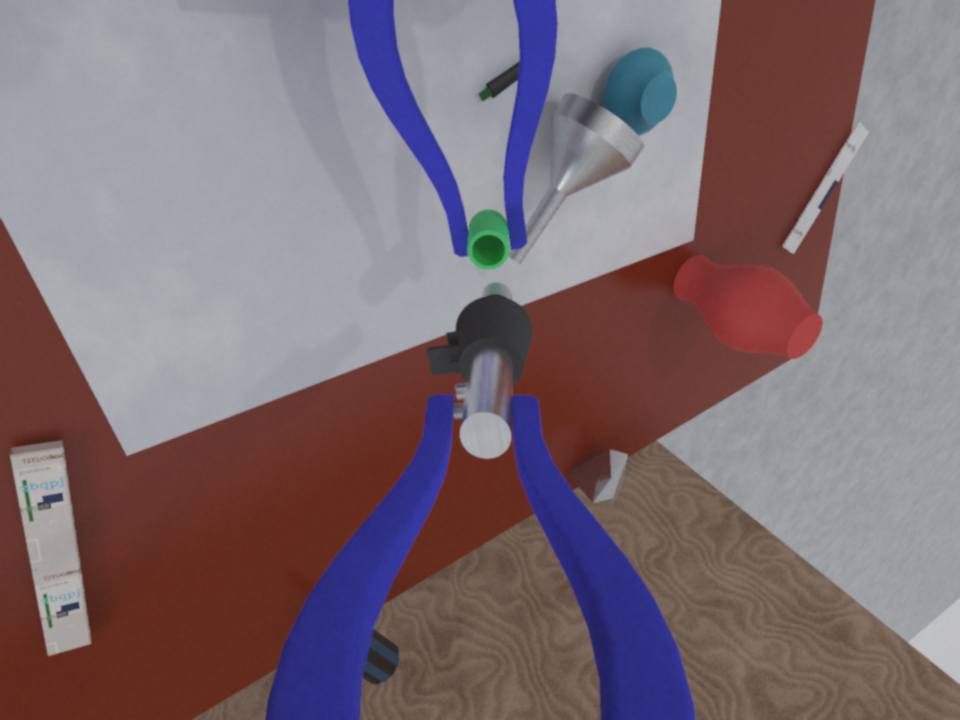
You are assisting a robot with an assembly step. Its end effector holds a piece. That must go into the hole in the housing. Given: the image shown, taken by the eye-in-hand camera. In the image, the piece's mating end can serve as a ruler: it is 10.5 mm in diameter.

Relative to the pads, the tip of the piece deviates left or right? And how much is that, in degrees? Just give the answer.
right, 3°

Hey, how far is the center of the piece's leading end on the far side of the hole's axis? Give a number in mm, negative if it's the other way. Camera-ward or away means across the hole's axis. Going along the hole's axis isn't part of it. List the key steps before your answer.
Tip at (496, 295), hole at (488, 250)
Gap along the axis ≈ 12.9 mm
Pushed straight in, it lands at (496, 280)
Its miss has a component of 30.0 px away from the camera
Scale that way ≈ 2.57 px/mm
Offset = 30.0 / 2.57 = 11.7 mm
=> 11.7

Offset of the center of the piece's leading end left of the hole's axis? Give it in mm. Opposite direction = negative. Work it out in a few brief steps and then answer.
Tip at (496, 295), hole at (488, 250)
Gap along the axis ≈ 12.9 mm
Pushed straight in, it lands at (496, 280)
Its miss has a component of 7.3 px right
Scale that way ≈ 2.78 px/mm
Offset = 7.3 / 2.78 = 2.6 mm
=> -2.6

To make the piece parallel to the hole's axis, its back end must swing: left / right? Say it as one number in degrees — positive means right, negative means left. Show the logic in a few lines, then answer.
Tip at (496, 295)
50 mm back along its center line: (490, 368)
If it were straight, that would be at (499, 372)
The difference has a component of 8.1 px left
At about 3.52 px/mm, that's 8.1 / 3.52 = 2.3 mm
Its back end leans asin(2.3 / 50) = 3° that way, so its tip points right
=> 3

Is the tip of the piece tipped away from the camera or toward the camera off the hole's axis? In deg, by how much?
away, 2°
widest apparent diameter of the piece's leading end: 29 px
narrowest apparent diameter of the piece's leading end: 26 px
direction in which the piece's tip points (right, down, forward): [0.06, -0.50, 0.87]
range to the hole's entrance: 24.2 cm
